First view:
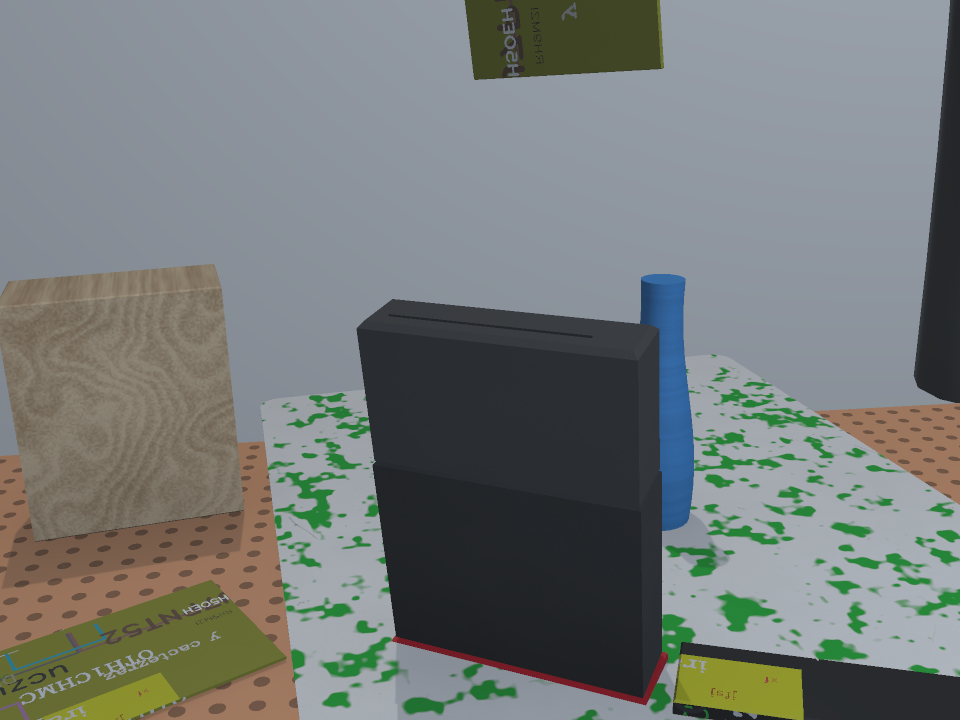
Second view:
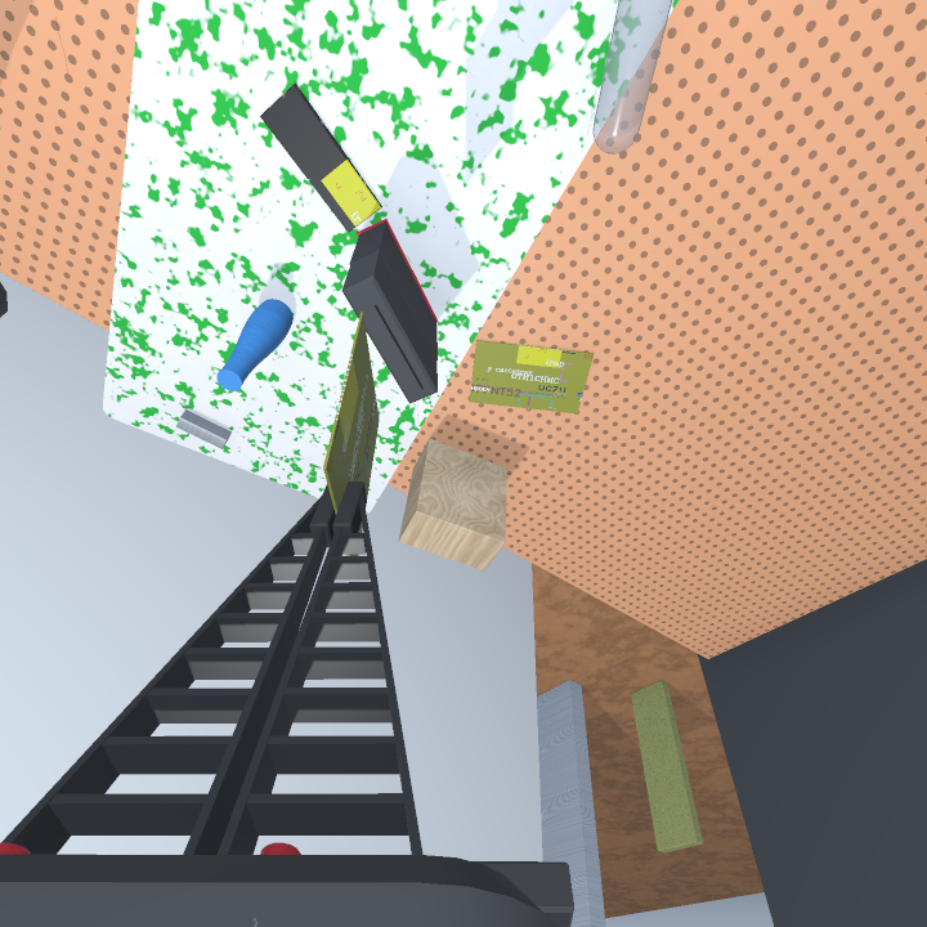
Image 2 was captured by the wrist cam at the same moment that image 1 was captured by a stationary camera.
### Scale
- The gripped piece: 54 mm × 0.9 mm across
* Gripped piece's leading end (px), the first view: [560, 74]
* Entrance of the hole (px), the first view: [485, 325]
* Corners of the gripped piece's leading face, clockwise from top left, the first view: [478, 79], [481, 79], [658, 68], [655, 69]
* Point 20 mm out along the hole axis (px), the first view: [479, 247]
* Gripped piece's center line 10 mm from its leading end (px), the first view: [555, 25]
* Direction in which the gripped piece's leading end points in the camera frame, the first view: [0.12, 0.94, 0.32]
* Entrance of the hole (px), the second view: [400, 349]
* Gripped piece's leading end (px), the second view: [370, 369]
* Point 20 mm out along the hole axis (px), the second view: [399, 367]
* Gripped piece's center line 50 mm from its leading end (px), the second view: [355, 450]
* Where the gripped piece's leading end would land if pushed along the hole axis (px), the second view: [380, 313]
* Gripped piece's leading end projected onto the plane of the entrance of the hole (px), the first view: [571, 334]
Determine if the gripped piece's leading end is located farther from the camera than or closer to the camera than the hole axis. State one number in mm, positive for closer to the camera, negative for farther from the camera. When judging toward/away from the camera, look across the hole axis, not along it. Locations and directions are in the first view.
+8.8
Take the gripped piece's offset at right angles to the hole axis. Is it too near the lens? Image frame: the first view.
Yes
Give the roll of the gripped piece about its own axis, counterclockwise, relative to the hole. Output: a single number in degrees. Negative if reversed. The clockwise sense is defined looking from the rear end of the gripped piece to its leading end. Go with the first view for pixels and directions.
-23
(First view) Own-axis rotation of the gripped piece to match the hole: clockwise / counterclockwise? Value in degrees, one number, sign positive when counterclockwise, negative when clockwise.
+23
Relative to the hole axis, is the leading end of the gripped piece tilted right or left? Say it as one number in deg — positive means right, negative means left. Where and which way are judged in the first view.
+3
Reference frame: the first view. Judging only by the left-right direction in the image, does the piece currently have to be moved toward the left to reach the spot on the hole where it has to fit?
Yes
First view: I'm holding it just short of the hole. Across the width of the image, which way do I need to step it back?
To the left.
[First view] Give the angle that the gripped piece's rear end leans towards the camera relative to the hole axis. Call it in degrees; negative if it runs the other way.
-6
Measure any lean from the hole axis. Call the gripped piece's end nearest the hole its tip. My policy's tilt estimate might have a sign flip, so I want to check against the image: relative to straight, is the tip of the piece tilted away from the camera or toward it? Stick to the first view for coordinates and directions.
The tip is tilted toward the camera.
